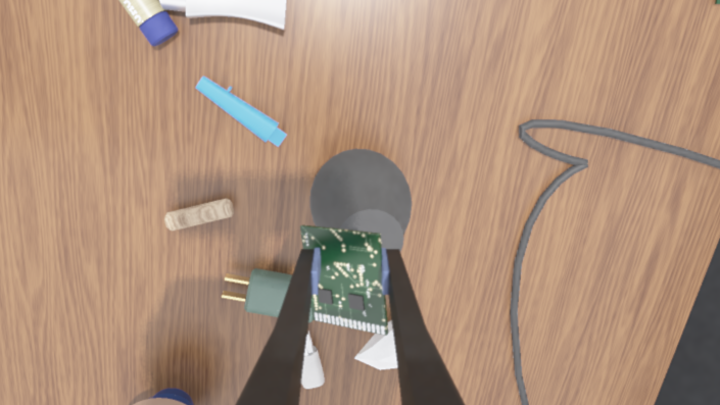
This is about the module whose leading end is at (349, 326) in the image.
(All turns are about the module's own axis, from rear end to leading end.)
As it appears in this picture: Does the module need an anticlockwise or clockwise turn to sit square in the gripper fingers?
anticlockwise
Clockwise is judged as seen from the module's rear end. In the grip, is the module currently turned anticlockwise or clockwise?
clockwise
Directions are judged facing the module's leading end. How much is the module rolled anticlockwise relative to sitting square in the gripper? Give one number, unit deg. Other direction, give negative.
28
